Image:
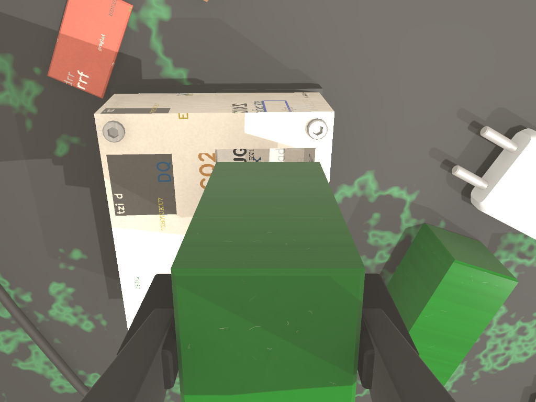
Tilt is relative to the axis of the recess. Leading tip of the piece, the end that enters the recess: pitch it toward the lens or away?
Toward the lens

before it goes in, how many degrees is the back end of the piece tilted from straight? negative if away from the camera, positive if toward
+7.2°

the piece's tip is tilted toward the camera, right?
no

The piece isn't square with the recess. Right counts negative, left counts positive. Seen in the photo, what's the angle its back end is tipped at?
3.3°

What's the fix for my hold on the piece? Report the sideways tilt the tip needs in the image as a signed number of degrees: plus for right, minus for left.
-3.3°

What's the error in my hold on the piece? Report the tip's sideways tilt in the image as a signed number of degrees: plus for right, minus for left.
3.3°
